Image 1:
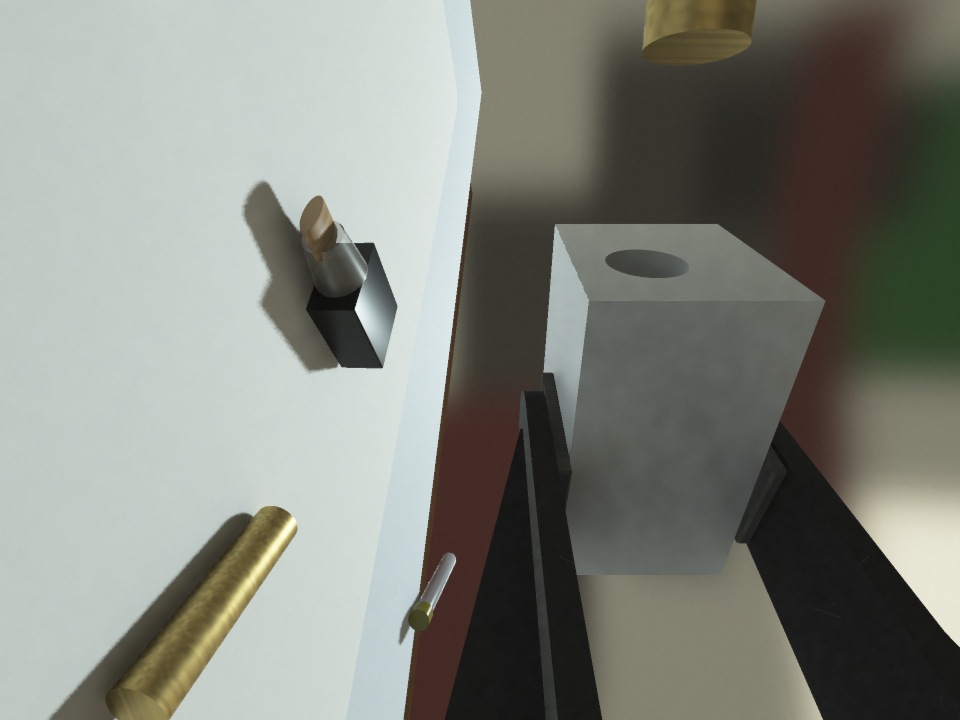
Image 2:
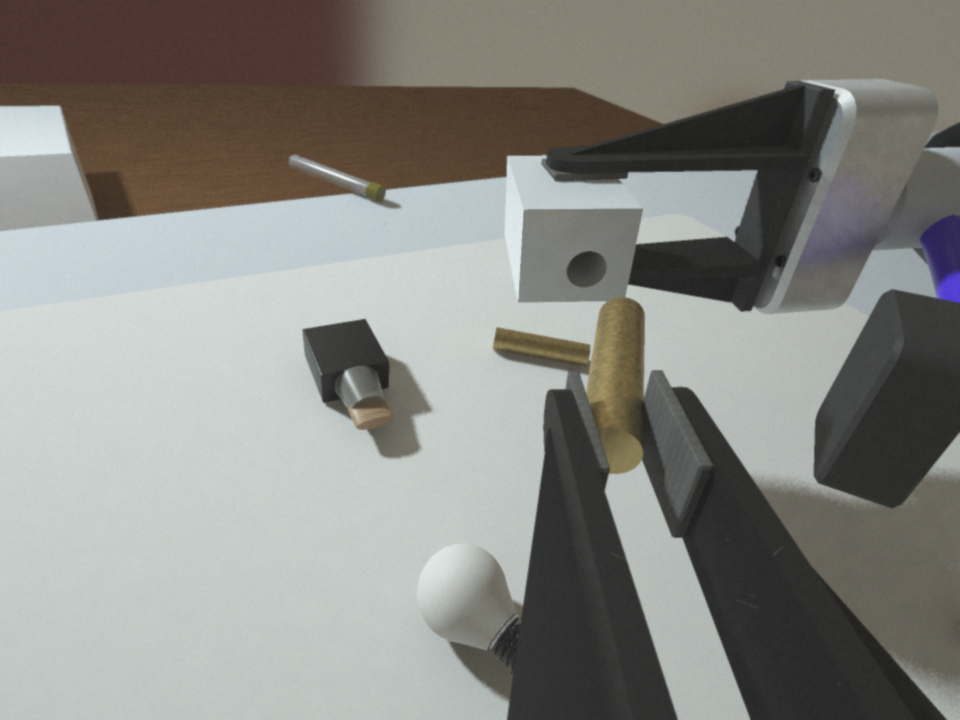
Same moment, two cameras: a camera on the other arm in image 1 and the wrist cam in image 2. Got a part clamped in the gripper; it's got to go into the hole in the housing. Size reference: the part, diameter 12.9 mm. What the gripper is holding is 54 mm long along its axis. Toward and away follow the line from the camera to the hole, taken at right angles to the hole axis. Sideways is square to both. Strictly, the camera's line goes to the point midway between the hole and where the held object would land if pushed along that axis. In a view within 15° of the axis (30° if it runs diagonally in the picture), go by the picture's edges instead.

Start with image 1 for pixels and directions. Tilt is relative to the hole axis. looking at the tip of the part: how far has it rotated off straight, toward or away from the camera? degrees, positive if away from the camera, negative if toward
-17°
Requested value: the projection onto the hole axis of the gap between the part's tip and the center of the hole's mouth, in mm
30 mm
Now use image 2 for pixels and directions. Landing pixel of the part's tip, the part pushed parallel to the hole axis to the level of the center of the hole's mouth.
(597, 269)
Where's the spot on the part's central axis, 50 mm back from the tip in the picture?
(610, 436)
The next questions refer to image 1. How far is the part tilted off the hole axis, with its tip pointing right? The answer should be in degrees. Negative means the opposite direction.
5
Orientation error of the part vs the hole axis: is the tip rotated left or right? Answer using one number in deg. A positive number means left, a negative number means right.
-5
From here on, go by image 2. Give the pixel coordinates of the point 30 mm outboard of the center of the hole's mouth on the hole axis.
(608, 317)
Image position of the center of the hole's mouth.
(586, 269)
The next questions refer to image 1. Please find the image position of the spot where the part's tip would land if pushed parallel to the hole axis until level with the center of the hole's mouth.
(653, 271)
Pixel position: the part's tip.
(694, 48)
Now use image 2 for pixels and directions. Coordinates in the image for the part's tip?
(621, 317)
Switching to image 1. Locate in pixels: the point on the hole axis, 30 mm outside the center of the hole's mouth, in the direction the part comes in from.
(684, 48)
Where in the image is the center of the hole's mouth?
(646, 262)
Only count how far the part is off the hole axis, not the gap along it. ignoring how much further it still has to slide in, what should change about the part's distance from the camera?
make it farther
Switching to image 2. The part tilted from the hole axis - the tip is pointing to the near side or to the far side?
far side
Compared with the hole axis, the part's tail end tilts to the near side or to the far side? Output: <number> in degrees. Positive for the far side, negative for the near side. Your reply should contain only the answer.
-10
